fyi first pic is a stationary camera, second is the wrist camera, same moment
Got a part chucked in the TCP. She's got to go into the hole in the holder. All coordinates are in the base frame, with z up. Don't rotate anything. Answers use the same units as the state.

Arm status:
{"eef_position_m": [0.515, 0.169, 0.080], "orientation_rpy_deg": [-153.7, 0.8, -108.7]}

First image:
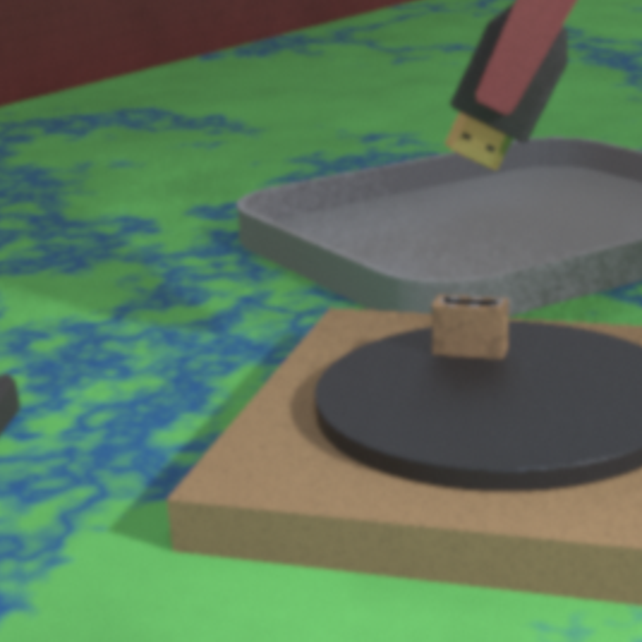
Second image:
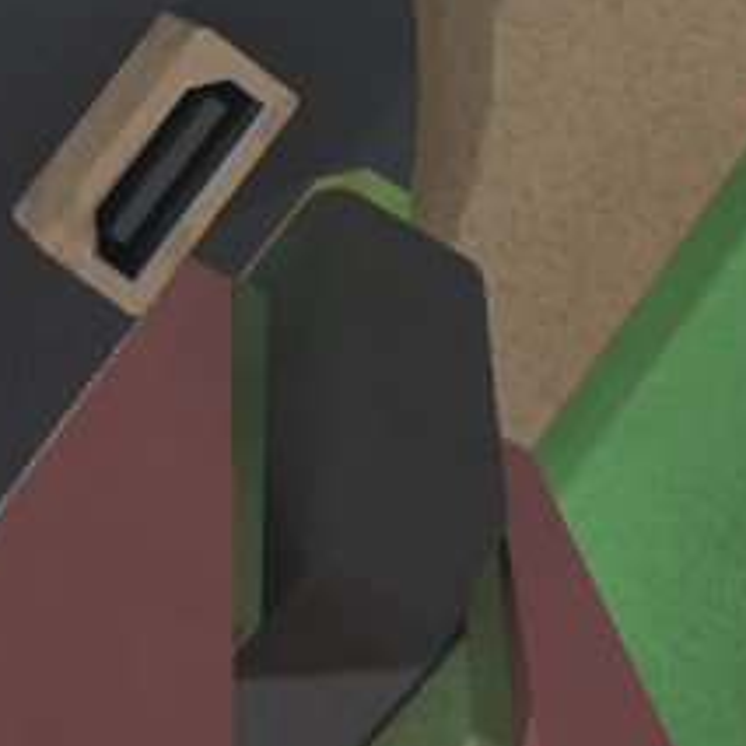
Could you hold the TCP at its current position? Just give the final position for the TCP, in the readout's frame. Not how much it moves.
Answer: [0.515, 0.169, 0.080]
